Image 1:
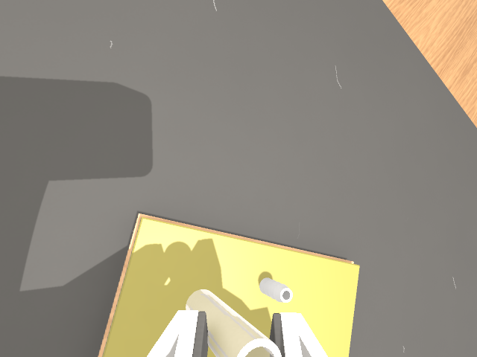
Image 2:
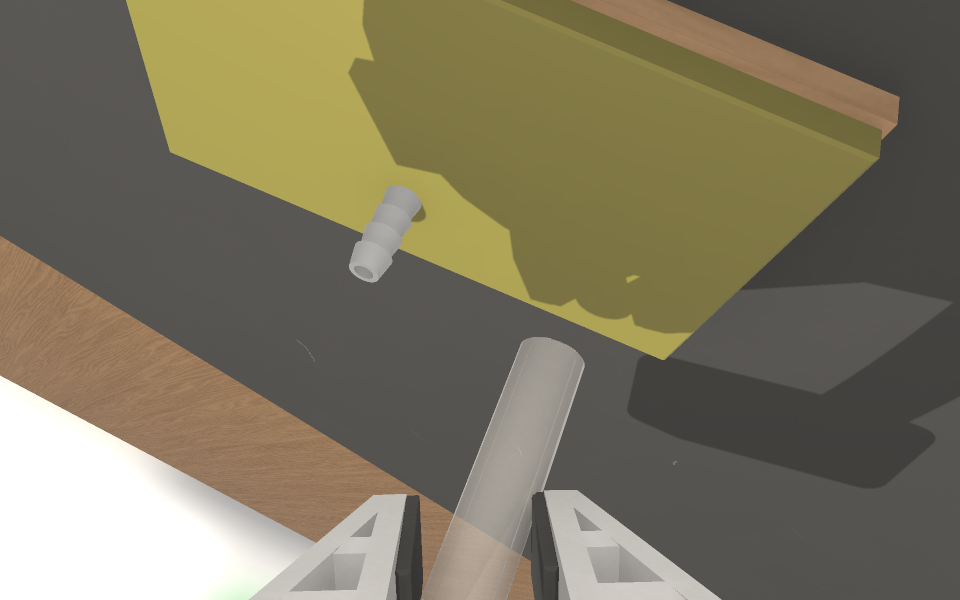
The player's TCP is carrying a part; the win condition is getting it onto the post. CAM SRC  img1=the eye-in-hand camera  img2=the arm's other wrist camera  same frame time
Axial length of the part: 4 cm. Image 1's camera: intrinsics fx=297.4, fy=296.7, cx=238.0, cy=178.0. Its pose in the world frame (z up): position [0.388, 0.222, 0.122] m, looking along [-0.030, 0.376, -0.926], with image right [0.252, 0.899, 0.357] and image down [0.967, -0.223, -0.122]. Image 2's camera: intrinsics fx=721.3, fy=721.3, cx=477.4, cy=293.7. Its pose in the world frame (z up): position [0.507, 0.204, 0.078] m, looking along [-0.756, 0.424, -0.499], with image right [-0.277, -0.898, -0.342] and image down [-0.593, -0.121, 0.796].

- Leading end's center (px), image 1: [201, 305]
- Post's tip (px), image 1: [286, 295]
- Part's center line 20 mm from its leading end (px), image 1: [222, 328]
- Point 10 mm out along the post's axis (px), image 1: [302, 302]
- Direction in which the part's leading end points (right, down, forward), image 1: [-0.37, 0.12, 0.92]
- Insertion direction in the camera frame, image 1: [-0.36, 0.12, 0.93]
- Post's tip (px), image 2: [363, 272]
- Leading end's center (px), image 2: [552, 354]
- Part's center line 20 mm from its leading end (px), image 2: [506, 482]
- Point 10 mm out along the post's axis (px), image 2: [335, 325]
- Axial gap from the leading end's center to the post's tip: 3.7 mm
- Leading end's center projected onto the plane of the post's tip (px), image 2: [560, 333]
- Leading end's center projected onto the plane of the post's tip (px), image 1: [198, 302]
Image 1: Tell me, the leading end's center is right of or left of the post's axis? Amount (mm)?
31.7 mm left
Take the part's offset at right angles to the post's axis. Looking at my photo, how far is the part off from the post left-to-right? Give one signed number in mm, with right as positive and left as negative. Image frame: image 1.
-31.7 mm
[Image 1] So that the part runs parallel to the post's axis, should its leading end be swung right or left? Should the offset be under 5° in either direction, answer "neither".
neither
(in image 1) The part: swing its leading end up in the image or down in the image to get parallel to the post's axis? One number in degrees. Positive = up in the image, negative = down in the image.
0
